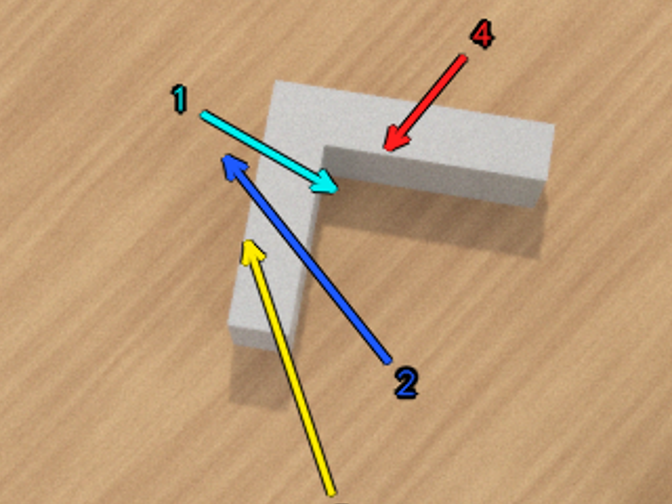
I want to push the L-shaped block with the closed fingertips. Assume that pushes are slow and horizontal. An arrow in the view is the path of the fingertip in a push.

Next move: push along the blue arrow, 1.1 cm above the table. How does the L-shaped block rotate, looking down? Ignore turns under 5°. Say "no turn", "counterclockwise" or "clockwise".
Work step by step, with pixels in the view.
The push goes from [387, 360] to [227, 159].
In the view, it goes mostly up.
The center of mass is at [354, 186]. Projected to the push's height, it's at [354, 181].
The push's line passes left of the center of mass.
Pushing up, left of the center of mass, turns it clockwise.
Answer: clockwise
